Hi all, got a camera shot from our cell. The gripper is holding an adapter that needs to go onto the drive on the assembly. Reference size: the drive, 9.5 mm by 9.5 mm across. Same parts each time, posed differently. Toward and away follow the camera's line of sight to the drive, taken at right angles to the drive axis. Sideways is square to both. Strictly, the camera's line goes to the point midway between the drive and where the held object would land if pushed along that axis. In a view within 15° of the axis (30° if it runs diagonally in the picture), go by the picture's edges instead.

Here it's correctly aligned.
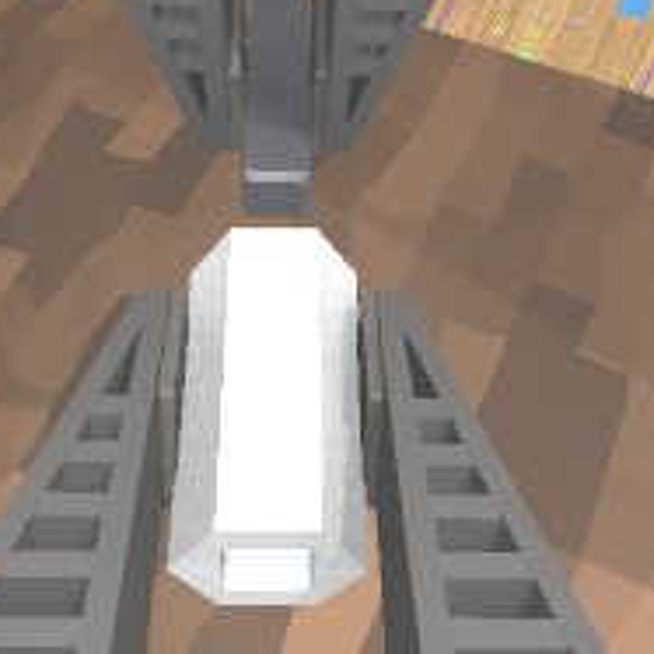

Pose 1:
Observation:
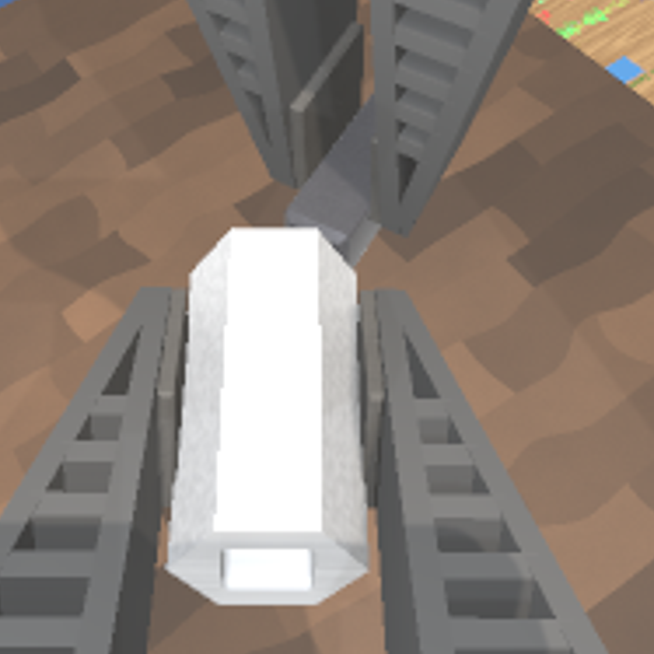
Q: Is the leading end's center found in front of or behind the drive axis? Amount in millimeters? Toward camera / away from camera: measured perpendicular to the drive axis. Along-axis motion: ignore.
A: behind, 1.1 mm
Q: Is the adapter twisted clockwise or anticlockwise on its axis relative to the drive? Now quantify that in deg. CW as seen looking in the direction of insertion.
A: clockwise, 1°
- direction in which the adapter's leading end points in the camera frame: [-0.01, -0.68, 0.74]
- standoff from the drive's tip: 5.2 mm

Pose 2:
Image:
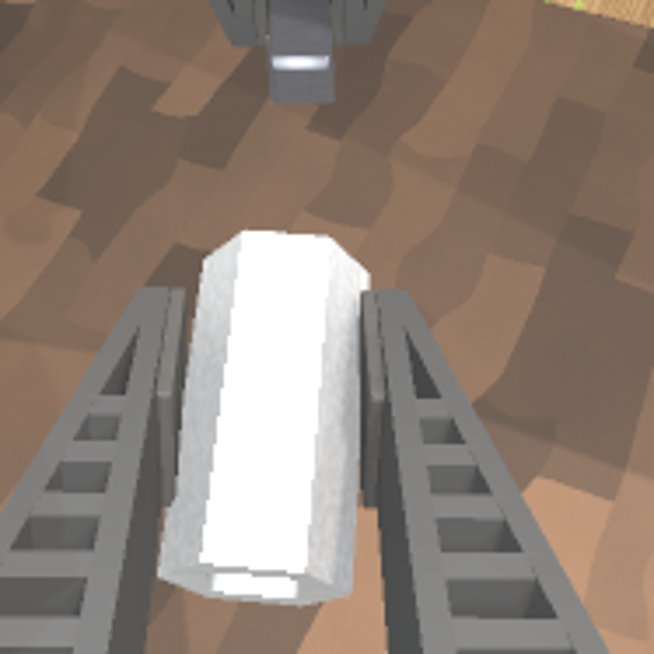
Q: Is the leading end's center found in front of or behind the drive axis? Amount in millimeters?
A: behind, 1.2 mm
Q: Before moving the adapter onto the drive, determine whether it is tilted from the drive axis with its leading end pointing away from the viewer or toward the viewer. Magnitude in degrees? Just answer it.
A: toward, 11°
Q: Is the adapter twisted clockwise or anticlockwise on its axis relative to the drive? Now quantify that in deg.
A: clockwise, 4°
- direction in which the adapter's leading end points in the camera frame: [0.08, -0.80, 0.59]
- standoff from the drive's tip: 30.9 mm

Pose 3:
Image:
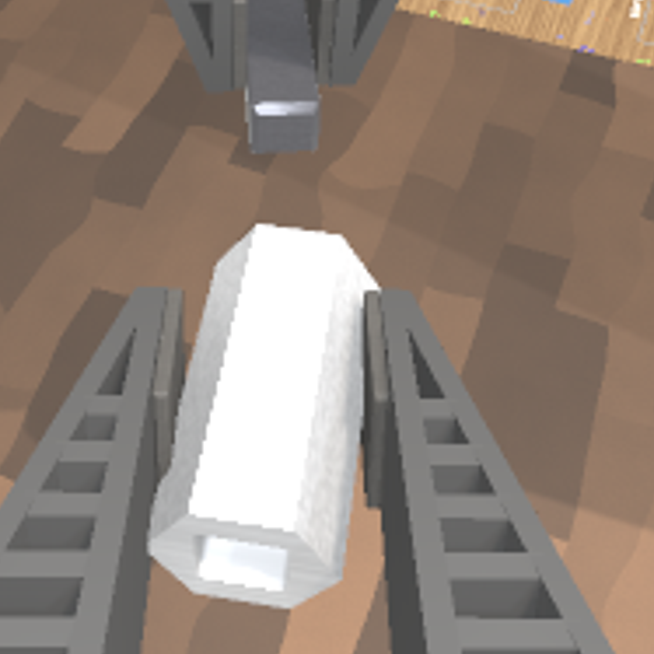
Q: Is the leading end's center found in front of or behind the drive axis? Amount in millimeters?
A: behind, 8.9 mm
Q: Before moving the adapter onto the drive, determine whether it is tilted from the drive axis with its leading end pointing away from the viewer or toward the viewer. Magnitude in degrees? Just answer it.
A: away, 2°
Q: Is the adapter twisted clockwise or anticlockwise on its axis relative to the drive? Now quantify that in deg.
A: 0°
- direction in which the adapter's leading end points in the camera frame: [0.15, -0.65, 0.75]
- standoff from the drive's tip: 16.4 mm

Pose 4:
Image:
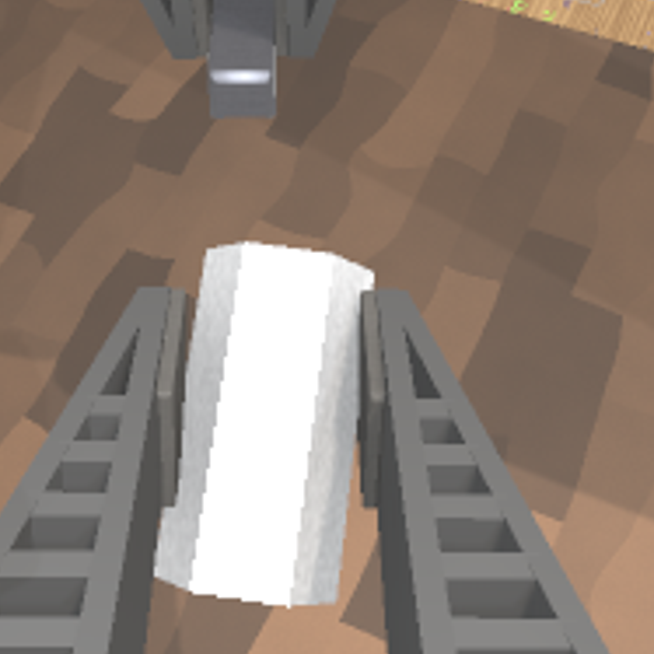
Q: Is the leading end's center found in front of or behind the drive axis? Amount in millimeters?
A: behind, 0.2 mm
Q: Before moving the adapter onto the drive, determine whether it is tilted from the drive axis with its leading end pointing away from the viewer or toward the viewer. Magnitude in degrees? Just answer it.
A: toward, 28°
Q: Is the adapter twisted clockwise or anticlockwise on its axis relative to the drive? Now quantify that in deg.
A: clockwise, 2°
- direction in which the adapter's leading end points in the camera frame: [0.13, -0.93, 0.34]
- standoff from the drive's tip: 27.3 mm

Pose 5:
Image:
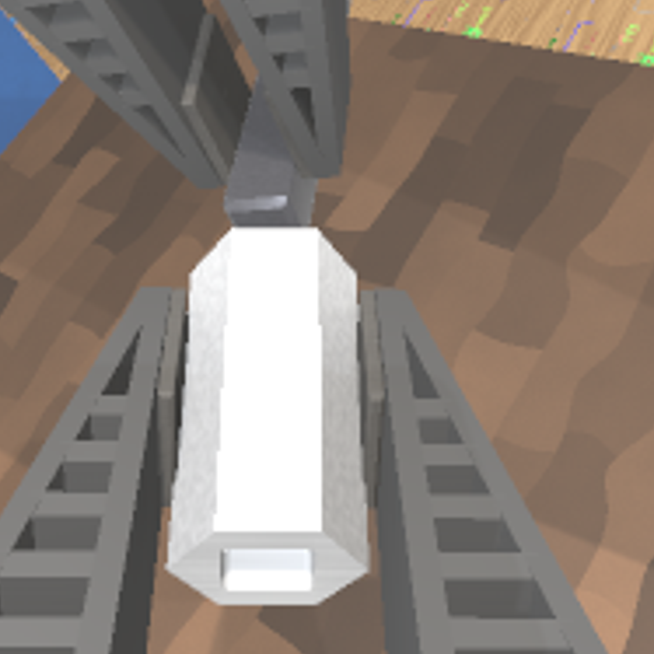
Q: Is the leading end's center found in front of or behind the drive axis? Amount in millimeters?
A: in front, 0.8 mm
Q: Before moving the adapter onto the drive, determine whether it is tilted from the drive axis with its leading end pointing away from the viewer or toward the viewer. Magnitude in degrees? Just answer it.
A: toward, 2°
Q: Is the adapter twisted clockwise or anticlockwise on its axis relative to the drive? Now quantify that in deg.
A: clockwise, 18°
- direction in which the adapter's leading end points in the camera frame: [-0.01, -0.68, 0.74]
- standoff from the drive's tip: 7.3 mm

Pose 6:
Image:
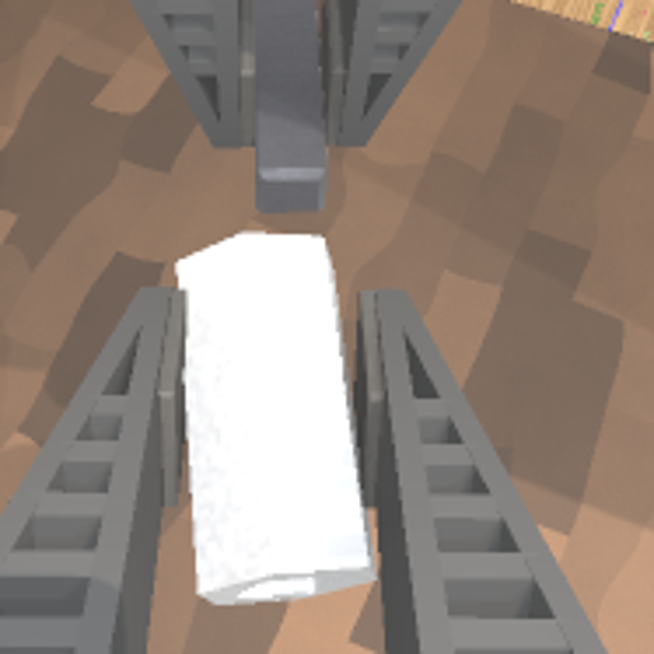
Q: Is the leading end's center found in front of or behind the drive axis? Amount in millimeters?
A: behind, 0.4 mm
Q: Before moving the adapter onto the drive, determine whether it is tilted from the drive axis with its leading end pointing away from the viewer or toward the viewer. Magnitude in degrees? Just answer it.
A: toward, 10°
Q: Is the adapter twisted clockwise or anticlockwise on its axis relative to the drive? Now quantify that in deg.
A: clockwise, 20°
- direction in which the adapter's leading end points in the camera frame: [-0.13, -0.83, 0.55]
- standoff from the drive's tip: 9.8 mm

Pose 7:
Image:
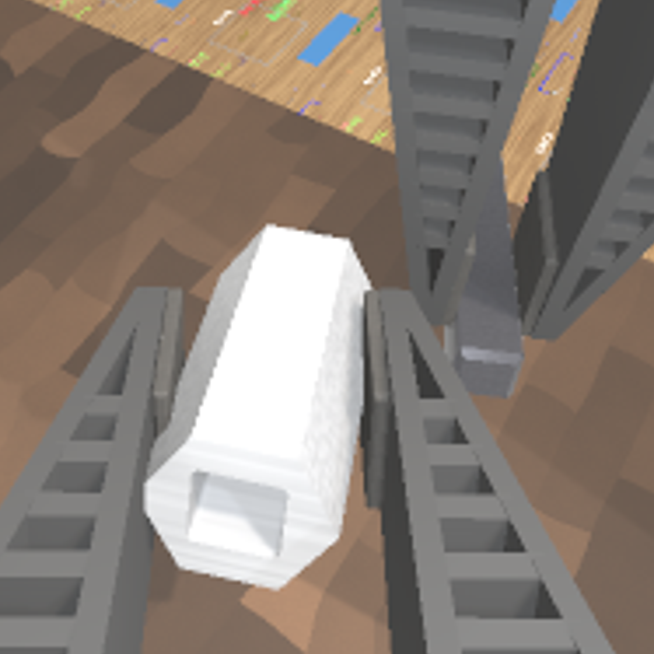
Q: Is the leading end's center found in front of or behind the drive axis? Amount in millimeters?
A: in front, 20.1 mm
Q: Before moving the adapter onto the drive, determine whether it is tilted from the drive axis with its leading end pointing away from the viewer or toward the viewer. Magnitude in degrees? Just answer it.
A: away, 11°
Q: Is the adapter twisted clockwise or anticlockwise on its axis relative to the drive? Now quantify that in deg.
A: anticlockwise, 1°
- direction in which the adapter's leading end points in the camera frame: [0.16, -0.40, 0.90]
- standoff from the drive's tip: 2.3 mm
